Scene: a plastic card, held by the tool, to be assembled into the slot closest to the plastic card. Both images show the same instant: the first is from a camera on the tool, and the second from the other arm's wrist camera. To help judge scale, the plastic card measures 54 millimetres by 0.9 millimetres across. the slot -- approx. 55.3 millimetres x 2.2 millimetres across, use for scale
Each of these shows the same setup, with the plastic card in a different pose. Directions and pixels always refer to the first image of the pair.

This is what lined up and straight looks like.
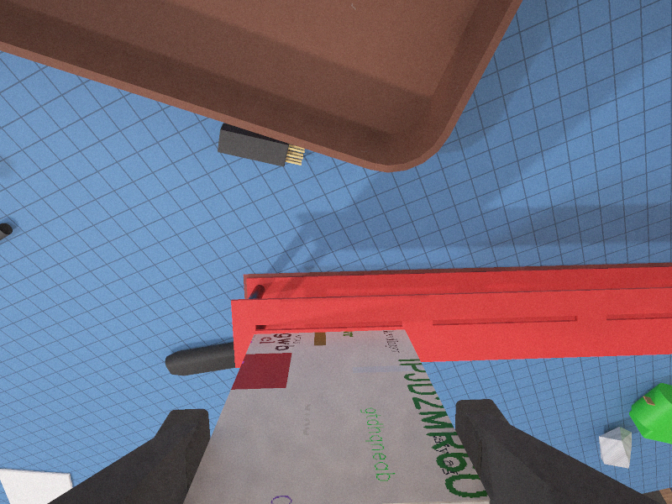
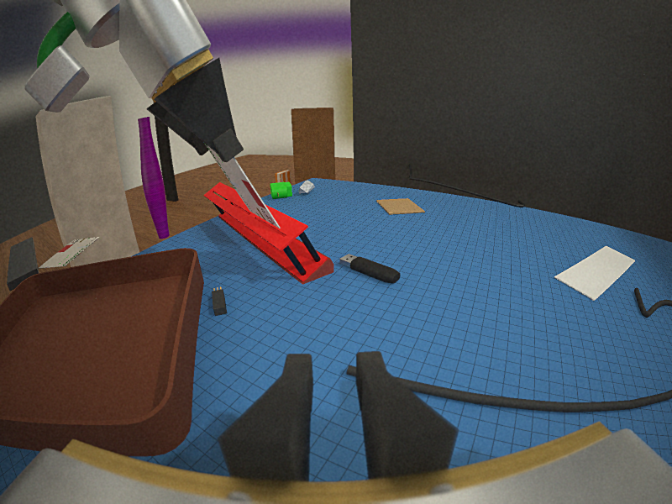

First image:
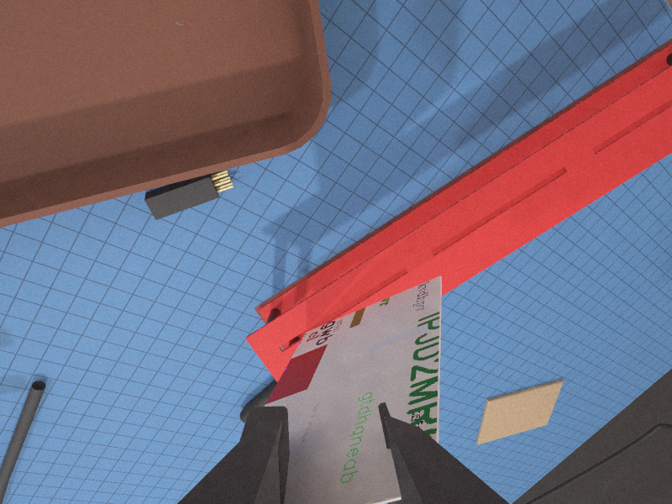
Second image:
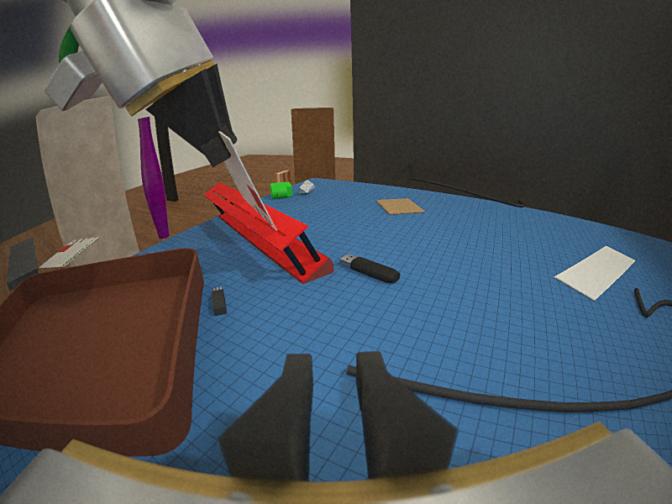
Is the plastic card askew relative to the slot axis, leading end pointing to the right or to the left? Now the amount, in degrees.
Right, 16°

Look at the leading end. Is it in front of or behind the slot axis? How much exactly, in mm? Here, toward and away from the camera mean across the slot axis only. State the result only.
In front, 2.0 mm

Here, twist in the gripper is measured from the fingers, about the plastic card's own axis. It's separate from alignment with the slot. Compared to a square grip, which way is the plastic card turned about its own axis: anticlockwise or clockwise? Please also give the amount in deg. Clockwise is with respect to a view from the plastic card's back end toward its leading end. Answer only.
Anticlockwise, 29°

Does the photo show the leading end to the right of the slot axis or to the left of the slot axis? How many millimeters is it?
Right, 9.9 mm

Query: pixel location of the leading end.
(369, 306)

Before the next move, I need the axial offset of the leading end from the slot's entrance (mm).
8.8 mm

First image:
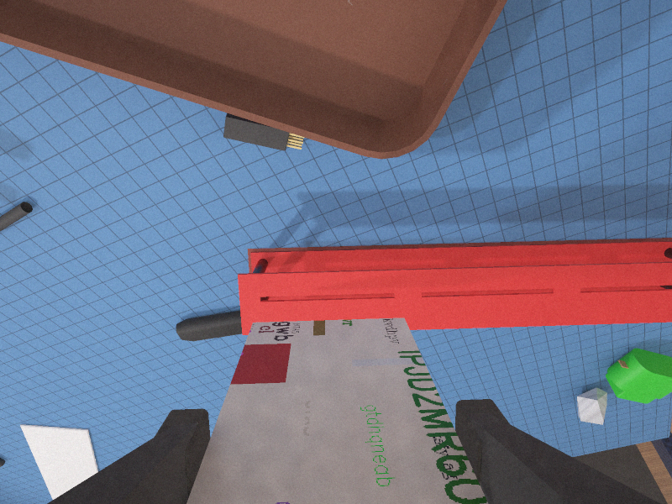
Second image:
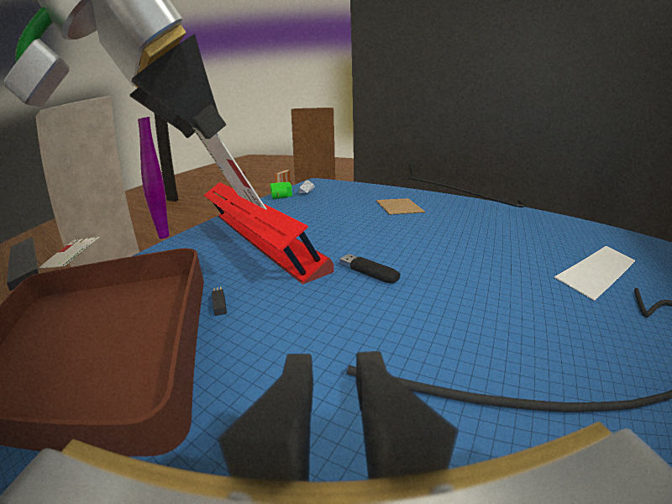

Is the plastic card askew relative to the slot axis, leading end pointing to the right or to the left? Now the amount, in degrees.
0°

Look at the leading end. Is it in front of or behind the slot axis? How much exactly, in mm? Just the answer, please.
In front, 0.6 mm

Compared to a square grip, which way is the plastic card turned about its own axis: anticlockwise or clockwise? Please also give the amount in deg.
0°

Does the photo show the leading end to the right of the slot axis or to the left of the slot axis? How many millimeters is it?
Right, 0.2 mm

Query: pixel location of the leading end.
(328, 321)

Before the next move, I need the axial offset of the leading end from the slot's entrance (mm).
25.6 mm

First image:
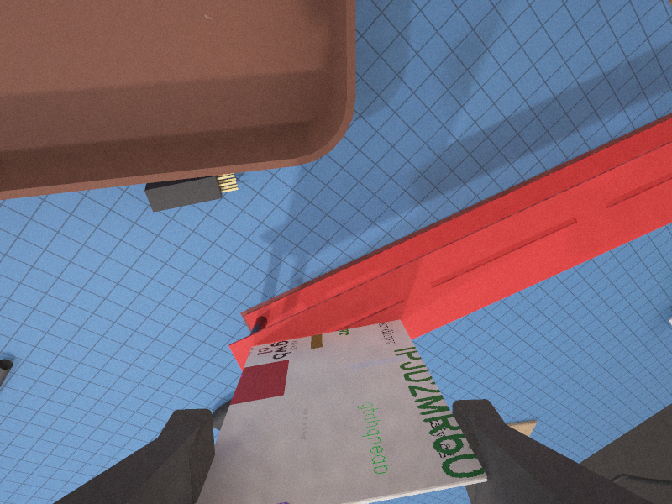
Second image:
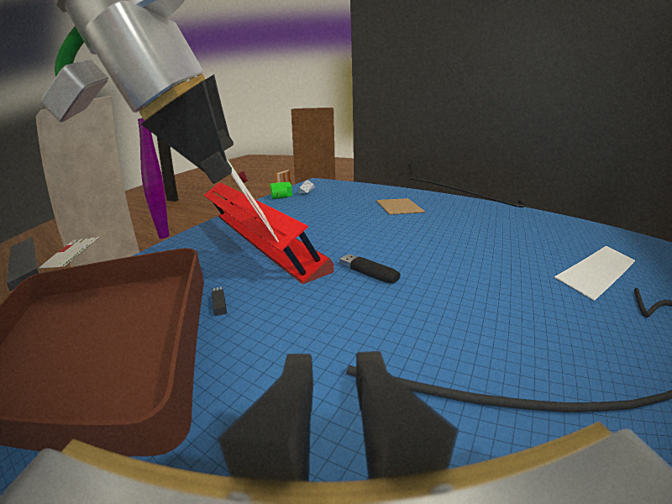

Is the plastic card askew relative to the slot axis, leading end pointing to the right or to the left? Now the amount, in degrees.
0°

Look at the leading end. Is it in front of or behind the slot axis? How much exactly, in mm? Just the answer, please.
Behind, 1.0 mm

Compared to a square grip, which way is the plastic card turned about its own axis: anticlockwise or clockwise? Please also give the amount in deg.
Anticlockwise, 9°

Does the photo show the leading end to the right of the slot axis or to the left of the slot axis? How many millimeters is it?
Left, 2.3 mm

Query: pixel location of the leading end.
(326, 334)

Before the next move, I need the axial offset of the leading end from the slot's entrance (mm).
0.4 mm

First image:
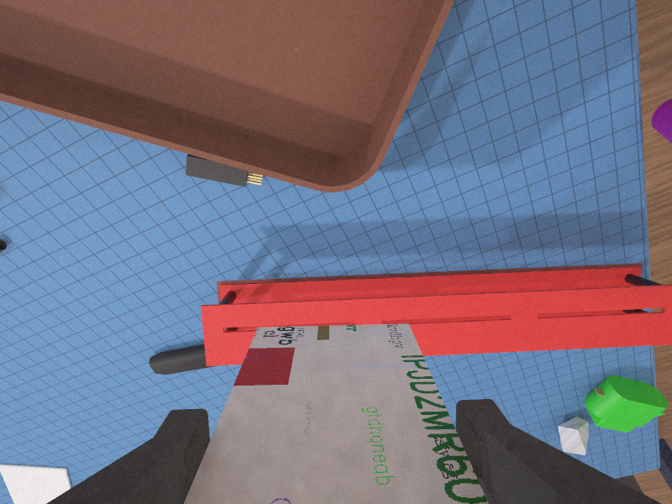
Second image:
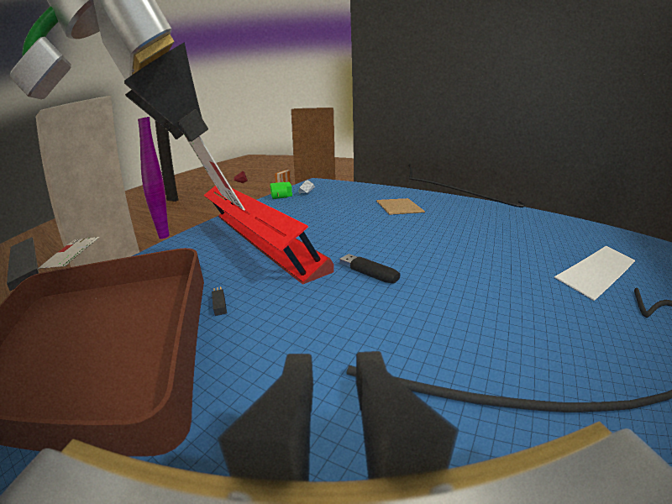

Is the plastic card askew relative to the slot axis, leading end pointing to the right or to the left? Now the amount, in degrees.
Right, 1°

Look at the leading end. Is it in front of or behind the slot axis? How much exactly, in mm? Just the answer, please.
In front, 11.8 mm

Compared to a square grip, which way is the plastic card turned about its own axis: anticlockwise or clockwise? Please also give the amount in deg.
0°

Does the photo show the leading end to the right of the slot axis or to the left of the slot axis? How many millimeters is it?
Right, 16.9 mm

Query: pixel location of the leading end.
(333, 326)

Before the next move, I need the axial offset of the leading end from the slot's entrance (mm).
27.8 mm
